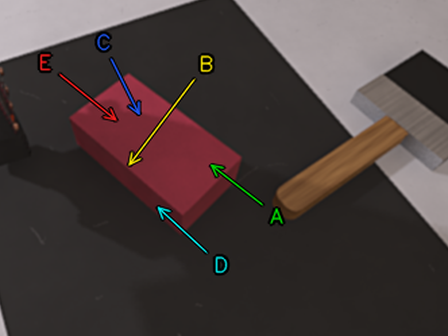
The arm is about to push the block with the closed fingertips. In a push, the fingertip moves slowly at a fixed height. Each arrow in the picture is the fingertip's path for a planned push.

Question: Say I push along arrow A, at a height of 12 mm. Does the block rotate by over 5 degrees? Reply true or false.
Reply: true
